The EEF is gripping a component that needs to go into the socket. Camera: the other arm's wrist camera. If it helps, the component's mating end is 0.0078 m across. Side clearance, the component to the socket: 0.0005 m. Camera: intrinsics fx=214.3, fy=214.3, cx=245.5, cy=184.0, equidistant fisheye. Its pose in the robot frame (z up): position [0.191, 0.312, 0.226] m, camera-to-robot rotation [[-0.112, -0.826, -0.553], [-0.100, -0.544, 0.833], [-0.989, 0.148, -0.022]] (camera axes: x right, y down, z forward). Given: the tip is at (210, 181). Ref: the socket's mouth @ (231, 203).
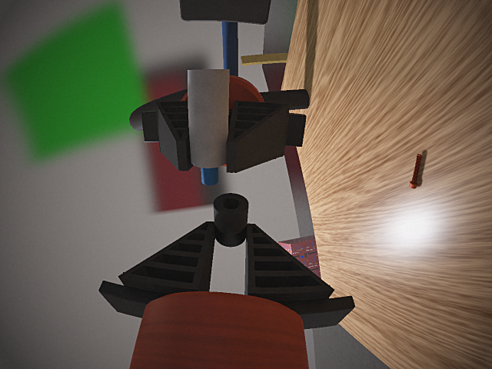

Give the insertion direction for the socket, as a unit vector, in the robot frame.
[-0.99, 0.00, 0.17]
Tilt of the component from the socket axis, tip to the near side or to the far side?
Near side
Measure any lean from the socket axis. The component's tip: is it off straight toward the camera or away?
Toward, by 2.7°.
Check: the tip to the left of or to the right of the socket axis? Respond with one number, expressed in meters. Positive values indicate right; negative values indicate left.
-0.0098
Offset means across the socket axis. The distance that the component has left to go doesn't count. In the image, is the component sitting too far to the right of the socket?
No
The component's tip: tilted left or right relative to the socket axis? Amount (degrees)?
0.4 degrees right
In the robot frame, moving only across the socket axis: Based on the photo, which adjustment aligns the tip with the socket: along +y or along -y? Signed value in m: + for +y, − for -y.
-0.0004
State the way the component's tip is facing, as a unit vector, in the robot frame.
[-0.99, -0.05, 0.16]
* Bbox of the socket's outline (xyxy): [222, 197, 239, 209]
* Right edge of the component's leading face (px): (218, 181)
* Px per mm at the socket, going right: 2.0
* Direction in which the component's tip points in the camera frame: [-0.04, 0.86, 0.50]
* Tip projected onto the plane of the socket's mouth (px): (211, 203)
